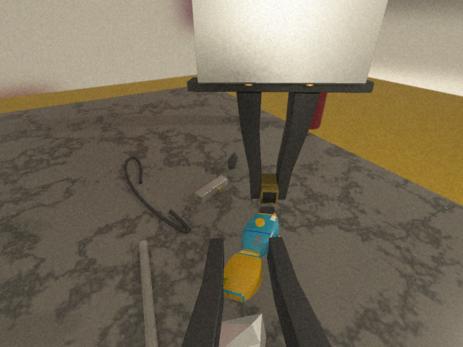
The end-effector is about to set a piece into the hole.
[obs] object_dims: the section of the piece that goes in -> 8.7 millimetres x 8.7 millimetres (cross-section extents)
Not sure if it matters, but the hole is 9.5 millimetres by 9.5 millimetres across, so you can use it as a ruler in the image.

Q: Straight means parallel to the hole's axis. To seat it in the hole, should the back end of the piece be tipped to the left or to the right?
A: right
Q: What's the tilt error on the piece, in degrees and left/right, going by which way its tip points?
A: 19° right
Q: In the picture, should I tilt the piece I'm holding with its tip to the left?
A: Yes
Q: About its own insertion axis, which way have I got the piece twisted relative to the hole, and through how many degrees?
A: Counterclockwise, through 12 degrees.
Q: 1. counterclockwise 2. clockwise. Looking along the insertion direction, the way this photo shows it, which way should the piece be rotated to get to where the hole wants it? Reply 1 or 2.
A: 2
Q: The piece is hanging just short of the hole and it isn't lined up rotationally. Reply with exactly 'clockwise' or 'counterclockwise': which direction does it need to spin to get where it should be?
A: clockwise
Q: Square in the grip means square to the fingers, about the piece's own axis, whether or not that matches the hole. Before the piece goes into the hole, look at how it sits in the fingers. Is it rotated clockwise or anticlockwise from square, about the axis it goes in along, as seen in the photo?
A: It's rotated anticlockwise from square.
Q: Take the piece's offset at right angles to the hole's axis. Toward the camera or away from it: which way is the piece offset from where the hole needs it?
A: Toward
